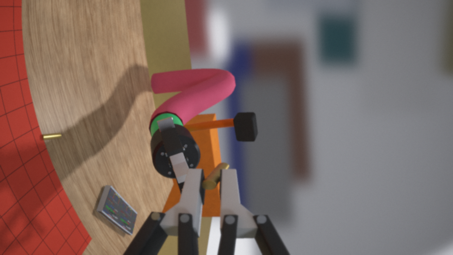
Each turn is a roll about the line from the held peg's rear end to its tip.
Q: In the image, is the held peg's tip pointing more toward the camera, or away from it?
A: Away
